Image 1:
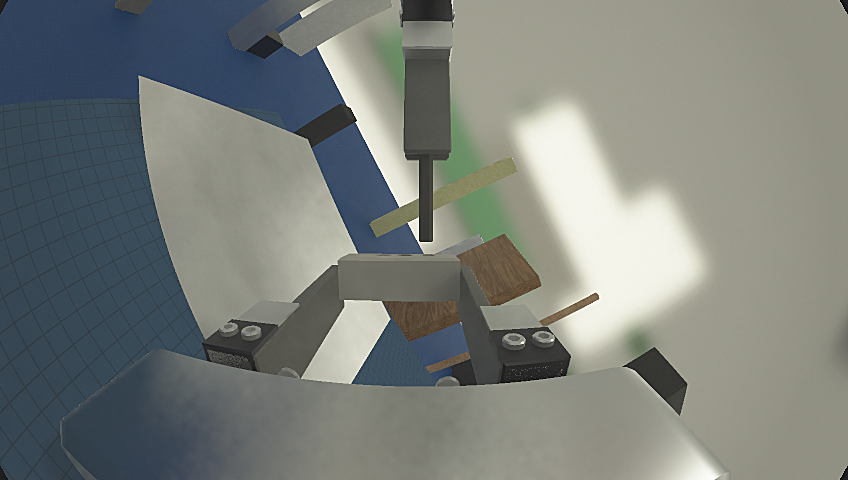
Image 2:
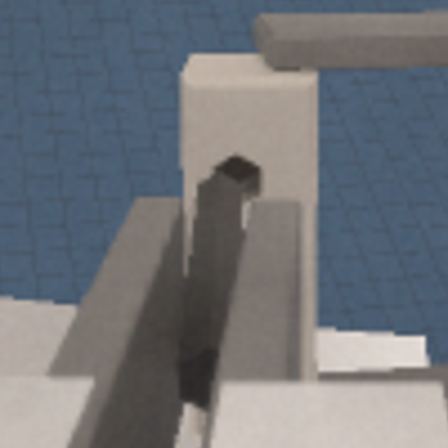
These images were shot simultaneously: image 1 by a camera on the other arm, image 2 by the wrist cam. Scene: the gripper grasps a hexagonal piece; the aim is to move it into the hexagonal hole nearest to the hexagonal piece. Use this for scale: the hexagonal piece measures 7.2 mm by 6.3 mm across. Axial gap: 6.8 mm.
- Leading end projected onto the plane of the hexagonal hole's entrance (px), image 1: (426, 254)
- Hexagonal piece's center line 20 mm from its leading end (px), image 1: (426, 202)
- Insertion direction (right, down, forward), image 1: [0.00, 1.00, 0.06]
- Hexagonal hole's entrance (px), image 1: (426, 255)
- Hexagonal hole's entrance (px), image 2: (236, 181)
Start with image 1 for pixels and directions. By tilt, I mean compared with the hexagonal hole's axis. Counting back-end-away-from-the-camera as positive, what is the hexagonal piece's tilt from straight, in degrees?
-2 degrees
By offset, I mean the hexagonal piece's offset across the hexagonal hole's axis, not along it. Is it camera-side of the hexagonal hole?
No.
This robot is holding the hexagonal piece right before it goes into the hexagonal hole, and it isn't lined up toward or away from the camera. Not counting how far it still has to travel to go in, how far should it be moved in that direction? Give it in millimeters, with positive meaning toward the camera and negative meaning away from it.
+2 mm
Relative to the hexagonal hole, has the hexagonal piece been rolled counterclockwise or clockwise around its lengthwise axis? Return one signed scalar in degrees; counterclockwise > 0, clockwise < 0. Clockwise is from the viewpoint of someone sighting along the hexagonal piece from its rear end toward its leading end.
0
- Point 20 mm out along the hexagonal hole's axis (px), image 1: (426, 215)
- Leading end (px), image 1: (426, 241)
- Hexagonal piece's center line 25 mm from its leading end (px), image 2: (216, 249)
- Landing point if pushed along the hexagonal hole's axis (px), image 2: (221, 183)
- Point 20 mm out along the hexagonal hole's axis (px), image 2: (230, 219)
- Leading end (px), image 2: (219, 195)
